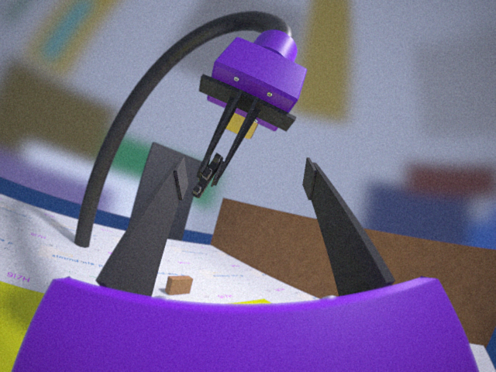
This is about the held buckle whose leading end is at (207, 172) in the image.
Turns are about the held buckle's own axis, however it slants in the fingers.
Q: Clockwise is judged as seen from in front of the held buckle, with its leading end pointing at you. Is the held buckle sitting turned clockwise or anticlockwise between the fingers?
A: Clockwise
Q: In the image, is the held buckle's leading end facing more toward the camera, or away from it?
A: Toward
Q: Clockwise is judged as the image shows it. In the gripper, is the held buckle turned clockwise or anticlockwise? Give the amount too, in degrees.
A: Clockwise, 7°
